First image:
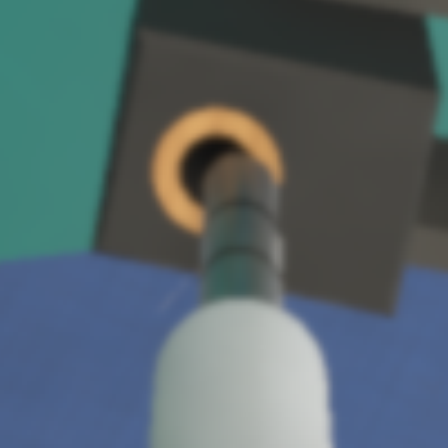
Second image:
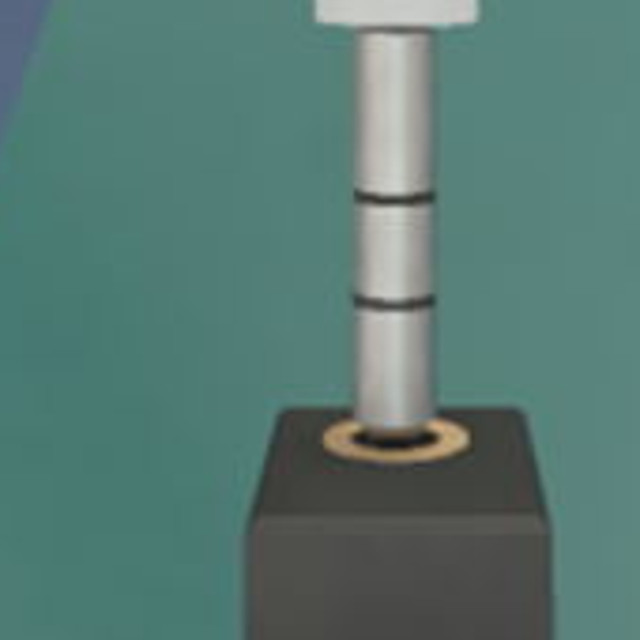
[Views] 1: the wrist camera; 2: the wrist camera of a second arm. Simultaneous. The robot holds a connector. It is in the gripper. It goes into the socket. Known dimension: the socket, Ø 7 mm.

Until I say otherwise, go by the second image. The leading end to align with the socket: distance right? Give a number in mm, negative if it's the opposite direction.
0.1
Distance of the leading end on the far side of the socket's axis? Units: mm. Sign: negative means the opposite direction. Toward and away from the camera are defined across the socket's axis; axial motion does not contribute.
-2.1
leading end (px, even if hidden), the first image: (240, 185)
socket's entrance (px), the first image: (216, 172)
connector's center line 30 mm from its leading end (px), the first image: (240, 385)
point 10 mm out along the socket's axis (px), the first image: (213, 229)
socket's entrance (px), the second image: (395, 438)
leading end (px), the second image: (394, 428)
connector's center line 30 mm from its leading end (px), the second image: (396, 18)
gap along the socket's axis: 1.3 mm
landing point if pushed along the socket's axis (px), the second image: (394, 446)
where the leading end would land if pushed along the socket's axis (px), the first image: (240, 177)
